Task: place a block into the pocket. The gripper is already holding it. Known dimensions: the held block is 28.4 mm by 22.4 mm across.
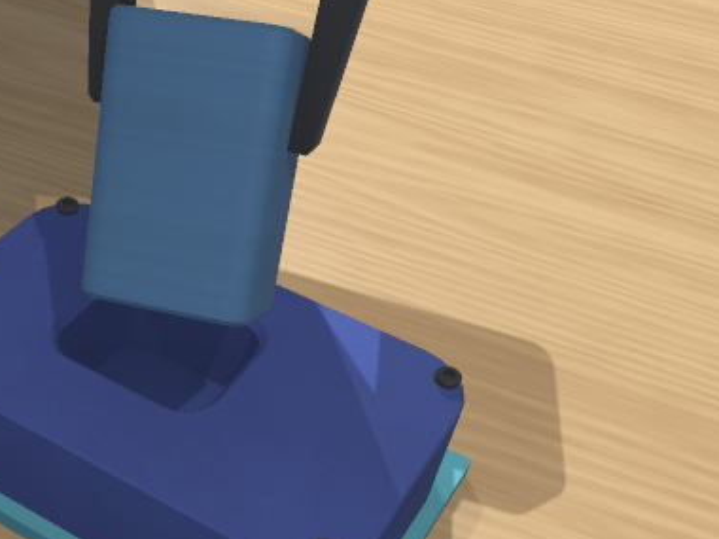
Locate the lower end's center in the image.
[178, 302]
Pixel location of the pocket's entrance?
[159, 335]
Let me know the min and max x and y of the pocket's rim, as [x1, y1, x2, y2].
[43, 264, 272, 416]
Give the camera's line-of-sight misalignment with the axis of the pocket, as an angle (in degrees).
48.1
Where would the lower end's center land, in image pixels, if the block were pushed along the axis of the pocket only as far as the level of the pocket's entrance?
[174, 374]
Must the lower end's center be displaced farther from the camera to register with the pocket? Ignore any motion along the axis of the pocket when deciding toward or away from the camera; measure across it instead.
yes
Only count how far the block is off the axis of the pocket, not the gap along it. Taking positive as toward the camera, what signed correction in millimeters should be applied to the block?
-10 mm
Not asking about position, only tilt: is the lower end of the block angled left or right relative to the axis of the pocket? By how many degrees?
5.3° left
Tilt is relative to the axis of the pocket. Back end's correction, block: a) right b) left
b
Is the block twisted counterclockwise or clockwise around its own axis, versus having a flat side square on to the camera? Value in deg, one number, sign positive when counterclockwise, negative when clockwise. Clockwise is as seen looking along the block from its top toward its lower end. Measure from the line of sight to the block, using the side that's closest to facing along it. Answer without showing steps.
-17.3
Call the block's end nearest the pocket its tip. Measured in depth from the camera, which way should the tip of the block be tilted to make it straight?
Away from the camera
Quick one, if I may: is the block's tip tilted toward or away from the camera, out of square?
Toward
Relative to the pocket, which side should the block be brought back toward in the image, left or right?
Left
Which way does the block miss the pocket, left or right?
right
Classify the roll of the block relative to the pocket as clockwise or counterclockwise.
counterclockwise
